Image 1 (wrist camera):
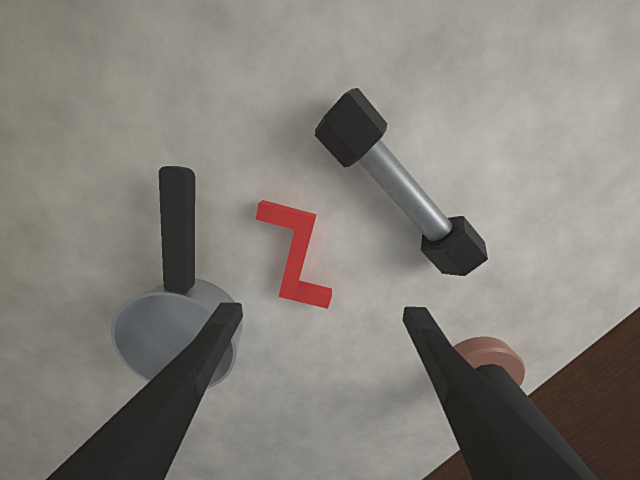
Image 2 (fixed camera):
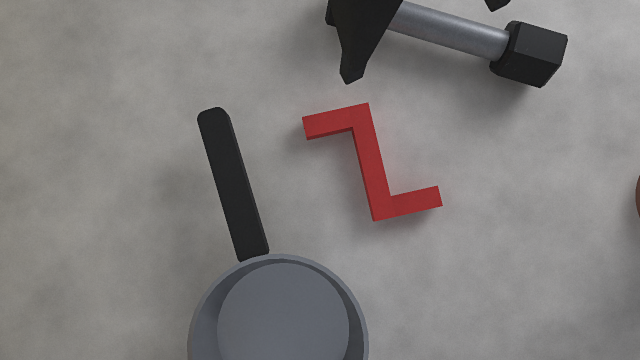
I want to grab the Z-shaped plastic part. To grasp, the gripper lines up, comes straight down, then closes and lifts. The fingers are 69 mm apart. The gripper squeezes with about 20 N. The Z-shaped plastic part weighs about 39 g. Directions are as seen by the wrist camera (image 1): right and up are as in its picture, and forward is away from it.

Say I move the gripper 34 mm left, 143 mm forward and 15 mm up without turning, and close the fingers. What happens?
It's held firmly, and lifts cleanly.
